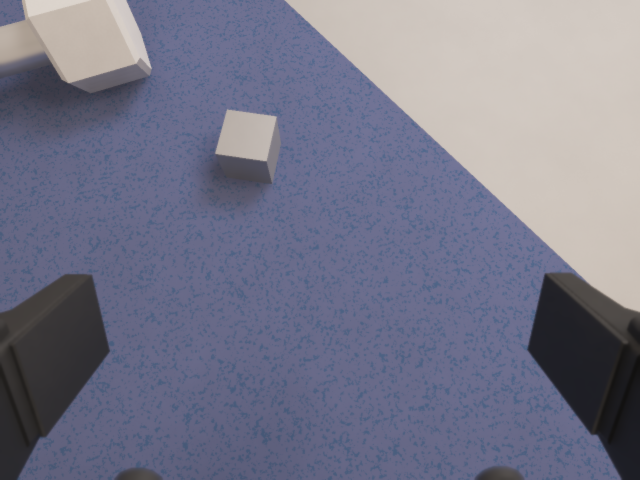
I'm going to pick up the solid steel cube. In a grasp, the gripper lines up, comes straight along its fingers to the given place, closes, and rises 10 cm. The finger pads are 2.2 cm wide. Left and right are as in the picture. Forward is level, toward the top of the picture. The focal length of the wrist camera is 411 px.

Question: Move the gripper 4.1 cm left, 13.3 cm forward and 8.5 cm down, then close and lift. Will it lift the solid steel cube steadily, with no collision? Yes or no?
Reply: No

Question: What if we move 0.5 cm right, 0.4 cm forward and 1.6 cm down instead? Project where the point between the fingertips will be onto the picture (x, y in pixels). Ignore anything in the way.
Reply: (335, 307)

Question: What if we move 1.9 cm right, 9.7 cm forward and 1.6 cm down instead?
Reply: (372, 46)

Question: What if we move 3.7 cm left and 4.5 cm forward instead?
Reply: (186, 153)

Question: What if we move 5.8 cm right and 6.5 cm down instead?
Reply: (465, 335)
